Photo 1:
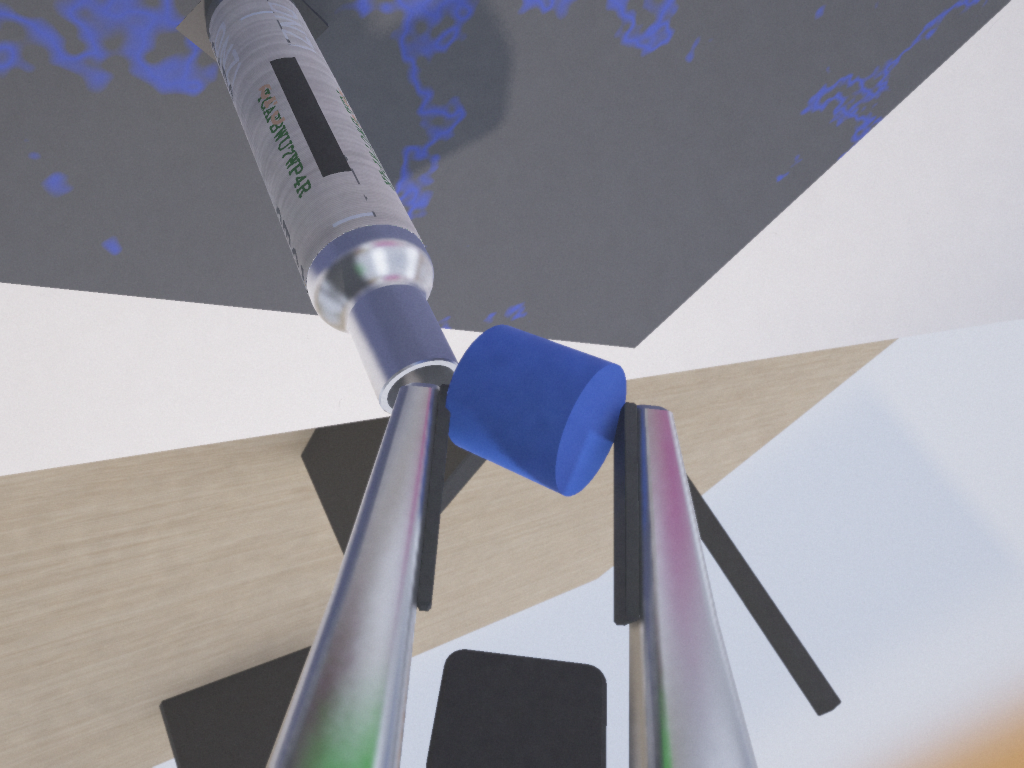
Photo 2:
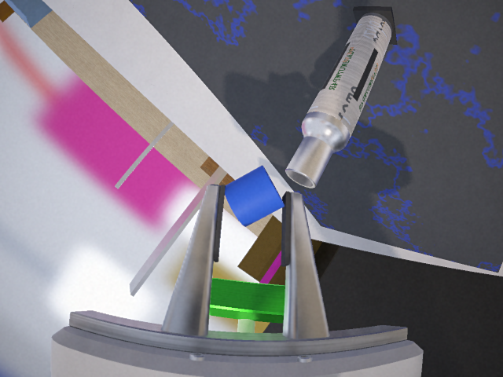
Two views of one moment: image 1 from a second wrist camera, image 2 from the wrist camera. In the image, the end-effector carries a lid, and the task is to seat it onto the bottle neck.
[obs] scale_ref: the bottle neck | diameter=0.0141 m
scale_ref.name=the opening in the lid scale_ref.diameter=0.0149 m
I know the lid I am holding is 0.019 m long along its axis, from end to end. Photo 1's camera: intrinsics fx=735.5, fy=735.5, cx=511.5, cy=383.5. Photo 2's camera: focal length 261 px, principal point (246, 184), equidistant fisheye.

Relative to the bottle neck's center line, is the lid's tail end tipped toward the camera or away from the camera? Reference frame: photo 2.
Away

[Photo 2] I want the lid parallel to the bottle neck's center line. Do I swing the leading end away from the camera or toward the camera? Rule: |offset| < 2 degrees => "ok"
Away

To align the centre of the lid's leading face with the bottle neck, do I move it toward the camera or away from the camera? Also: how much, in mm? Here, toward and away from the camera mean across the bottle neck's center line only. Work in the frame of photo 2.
Toward, 5 mm

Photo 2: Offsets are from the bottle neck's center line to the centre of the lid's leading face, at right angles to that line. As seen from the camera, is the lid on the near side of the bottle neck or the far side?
far

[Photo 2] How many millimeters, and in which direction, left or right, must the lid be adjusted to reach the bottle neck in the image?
8 mm, right

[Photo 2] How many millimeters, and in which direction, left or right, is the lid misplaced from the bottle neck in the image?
8 mm, left

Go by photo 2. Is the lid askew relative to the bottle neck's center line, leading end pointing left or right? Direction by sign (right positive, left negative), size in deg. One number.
+32
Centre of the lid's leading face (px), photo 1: (484, 386)
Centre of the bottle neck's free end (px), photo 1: (422, 389)
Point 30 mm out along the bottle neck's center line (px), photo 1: (498, 554)
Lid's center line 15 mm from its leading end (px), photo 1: (569, 421)
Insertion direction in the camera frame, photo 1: [-0.41, -0.75, 0.51]
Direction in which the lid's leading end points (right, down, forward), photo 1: [-0.82, -0.33, 0.47]
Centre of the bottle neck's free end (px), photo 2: (300, 179)
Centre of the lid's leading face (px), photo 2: (273, 185)
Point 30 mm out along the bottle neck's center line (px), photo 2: (263, 243)
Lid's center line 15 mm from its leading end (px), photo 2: (242, 202)
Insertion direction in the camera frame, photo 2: [0.51, -0.84, 0.20]
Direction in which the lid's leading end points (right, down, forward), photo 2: [0.87, -0.48, -0.11]
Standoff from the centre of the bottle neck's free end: 7 mm
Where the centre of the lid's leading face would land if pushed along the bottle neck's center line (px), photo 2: (281, 172)
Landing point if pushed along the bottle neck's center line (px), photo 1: (468, 354)
